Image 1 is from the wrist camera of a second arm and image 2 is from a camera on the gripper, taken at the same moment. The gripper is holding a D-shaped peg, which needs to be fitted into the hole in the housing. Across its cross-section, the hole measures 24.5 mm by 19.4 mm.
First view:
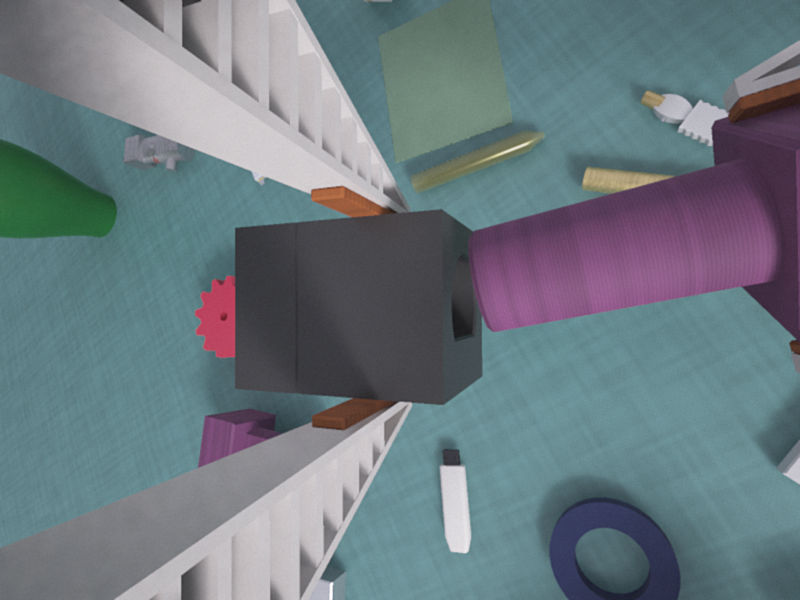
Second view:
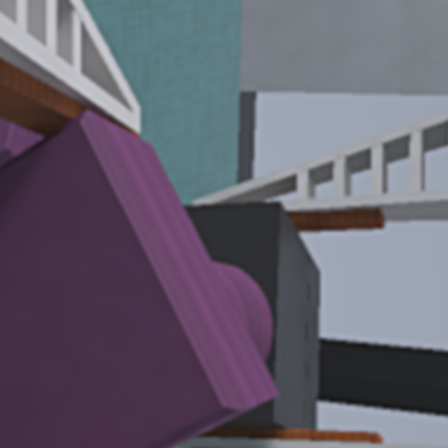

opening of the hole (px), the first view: (465, 306)
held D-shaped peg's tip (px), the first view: (482, 284)
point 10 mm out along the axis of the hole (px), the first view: (507, 306)
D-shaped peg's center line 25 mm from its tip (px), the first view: (605, 257)
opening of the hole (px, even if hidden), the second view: (169, 309)
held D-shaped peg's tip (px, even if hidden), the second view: (205, 328)
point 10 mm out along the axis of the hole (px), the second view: (152, 297)
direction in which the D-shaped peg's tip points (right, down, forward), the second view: [0.35, 0.00, 0.93]
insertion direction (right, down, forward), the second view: [0.34, 0.20, 0.92]
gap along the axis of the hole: 5.9 mm
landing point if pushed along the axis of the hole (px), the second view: (213, 335)
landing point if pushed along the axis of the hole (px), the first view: (456, 285)
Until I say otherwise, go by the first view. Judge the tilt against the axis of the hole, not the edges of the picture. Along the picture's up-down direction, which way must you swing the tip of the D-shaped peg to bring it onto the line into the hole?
Upward
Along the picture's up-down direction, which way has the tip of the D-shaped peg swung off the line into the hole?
Downward
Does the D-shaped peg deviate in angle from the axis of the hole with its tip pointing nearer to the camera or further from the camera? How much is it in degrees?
1 degree nearer
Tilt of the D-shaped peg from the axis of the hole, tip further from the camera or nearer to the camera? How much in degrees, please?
1 degree nearer
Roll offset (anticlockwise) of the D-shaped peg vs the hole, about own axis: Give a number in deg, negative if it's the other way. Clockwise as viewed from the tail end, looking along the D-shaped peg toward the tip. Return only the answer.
+27
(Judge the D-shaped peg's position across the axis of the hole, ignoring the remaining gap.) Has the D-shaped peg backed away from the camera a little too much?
No
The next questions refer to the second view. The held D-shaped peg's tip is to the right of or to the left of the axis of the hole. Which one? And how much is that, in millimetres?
8.2 mm right
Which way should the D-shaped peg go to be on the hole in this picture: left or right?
left
